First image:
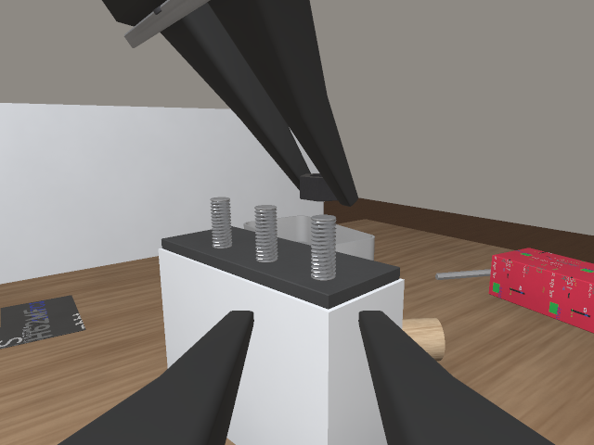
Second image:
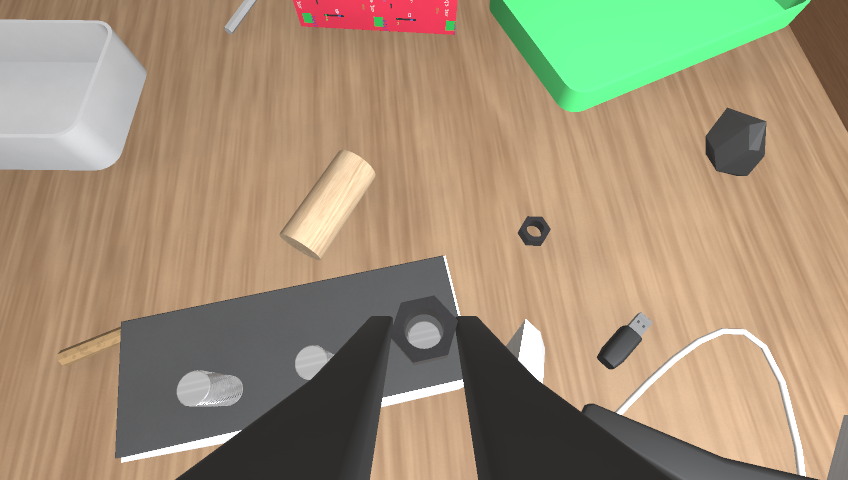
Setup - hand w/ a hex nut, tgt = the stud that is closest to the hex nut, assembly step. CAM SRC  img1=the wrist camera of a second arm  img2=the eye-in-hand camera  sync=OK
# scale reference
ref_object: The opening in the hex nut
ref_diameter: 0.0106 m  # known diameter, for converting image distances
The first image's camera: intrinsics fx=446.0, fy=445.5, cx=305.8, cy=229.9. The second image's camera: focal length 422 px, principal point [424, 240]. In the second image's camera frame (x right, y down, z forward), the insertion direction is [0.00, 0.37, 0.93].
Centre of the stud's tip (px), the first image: [323, 216]
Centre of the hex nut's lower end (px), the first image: [323, 197]
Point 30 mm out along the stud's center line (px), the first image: [324, 136]
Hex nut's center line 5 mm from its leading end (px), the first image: [323, 184]
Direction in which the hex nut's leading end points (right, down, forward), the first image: [0.01, 0.97, 0.22]
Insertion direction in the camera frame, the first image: [0.00, 0.98, 0.22]
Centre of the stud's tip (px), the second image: [424, 337]
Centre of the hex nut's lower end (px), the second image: [424, 333]
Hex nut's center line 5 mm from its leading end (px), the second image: [424, 330]
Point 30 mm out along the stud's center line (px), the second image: [423, 317]
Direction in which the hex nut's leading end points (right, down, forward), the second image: [0.00, 0.36, 0.93]
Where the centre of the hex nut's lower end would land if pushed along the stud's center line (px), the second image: [424, 337]
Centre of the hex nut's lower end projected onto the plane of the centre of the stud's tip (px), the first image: [323, 216]

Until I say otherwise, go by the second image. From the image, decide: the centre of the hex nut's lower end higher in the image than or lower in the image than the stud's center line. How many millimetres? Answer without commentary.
0.0 mm

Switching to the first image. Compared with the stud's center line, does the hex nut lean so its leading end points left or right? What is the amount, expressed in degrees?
0°
